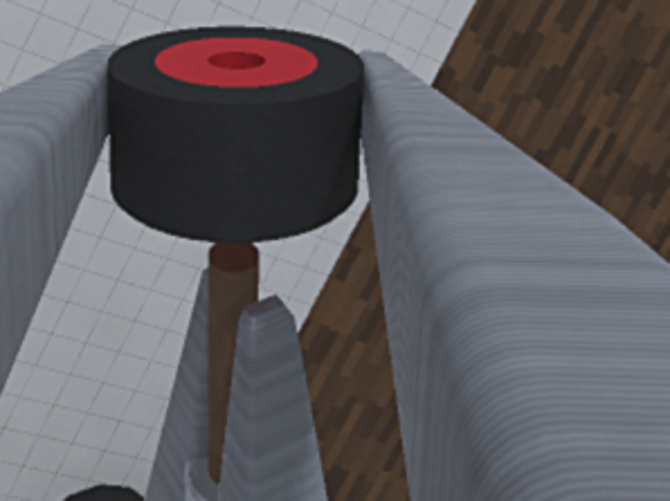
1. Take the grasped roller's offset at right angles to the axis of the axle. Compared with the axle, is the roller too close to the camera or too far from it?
Too close
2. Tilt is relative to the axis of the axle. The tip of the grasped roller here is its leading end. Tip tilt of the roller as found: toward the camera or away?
As found, the tip is tilted 13° toward the camera.
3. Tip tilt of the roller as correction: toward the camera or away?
As correction, the tip should be tilted 13° away from the camera.
